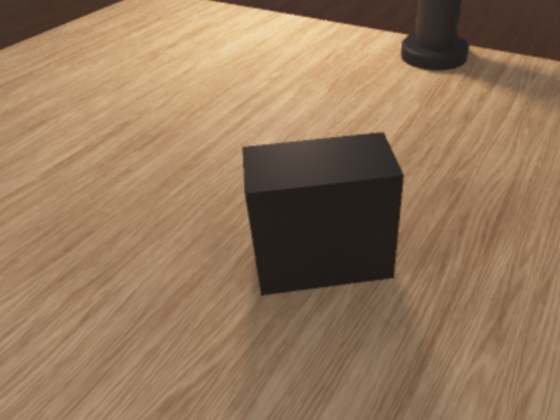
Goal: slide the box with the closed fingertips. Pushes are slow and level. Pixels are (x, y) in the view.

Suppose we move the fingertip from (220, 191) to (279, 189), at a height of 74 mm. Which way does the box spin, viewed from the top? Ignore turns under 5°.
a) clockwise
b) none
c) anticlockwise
b

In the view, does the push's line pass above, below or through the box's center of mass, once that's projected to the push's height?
Through it
